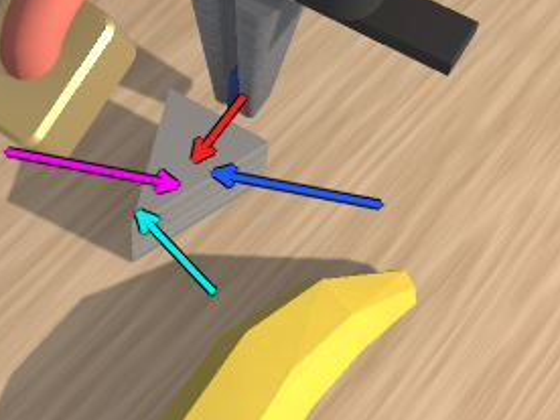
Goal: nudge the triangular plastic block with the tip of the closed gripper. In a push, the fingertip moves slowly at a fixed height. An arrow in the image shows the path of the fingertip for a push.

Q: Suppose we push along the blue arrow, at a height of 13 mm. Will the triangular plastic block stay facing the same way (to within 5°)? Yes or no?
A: No
